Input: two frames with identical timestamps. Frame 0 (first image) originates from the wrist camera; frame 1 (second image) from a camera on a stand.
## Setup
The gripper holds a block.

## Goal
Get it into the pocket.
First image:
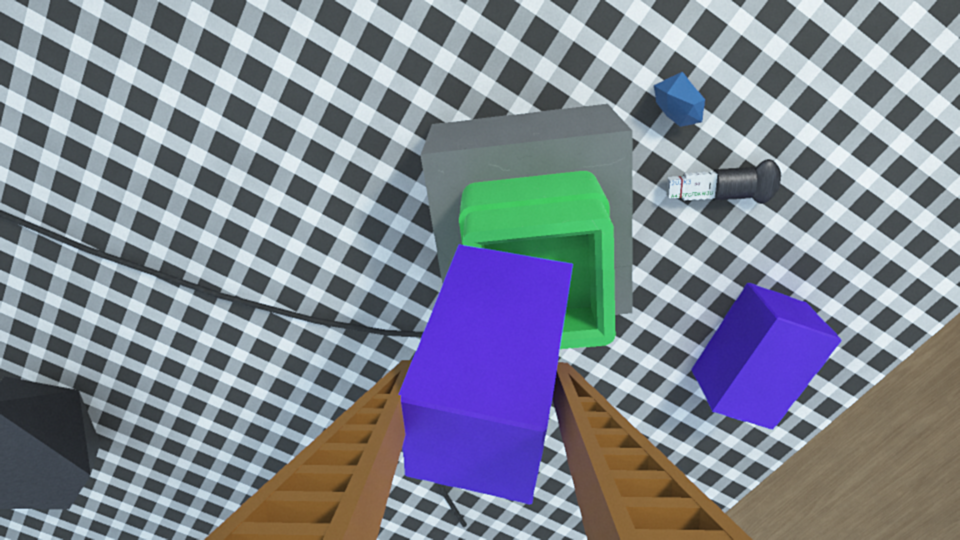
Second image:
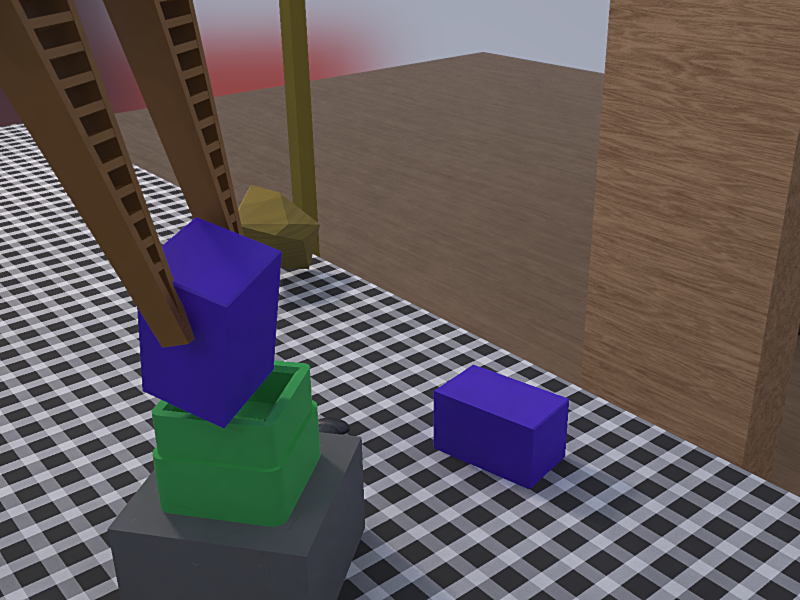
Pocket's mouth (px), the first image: x=541, y=291
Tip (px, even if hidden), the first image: x=511, y=294
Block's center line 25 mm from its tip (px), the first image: x=495, y=351
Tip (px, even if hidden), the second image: x=209, y=381
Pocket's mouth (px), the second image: x=233, y=387
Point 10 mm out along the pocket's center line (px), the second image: x=231, y=365
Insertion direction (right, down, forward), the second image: [0.01, 0.91, 0.42]
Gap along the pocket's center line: 8.2 mm
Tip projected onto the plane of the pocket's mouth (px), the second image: x=212, y=400
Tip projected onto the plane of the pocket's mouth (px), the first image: x=510, y=282
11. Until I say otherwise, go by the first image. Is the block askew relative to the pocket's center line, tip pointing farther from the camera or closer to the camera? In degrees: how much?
12° closer
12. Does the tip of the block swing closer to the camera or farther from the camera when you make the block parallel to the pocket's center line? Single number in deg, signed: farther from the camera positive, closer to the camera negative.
12
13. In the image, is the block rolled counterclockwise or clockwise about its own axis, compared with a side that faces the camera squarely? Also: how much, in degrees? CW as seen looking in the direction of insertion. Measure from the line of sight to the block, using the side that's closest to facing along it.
6° counterclockwise
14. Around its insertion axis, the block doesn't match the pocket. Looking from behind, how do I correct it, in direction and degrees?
Counter-clockwise by 11°
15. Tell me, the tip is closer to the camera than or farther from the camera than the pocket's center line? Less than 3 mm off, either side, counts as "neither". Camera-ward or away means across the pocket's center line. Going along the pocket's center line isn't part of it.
Closer
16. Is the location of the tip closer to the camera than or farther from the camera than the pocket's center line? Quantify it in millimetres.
4.9 mm closer
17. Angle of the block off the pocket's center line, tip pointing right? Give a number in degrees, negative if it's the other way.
13
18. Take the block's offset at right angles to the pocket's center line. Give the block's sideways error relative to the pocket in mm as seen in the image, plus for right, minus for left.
-10.1 mm
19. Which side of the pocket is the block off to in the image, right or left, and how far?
Left, 10.1 mm
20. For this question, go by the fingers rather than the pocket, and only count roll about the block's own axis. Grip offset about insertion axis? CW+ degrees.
+2°
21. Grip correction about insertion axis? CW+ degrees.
-2°
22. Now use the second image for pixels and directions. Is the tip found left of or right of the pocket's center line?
Left
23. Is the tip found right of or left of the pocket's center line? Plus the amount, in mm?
8.7 mm left
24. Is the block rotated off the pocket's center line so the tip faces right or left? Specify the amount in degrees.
5° left
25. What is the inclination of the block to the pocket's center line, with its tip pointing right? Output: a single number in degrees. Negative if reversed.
-5
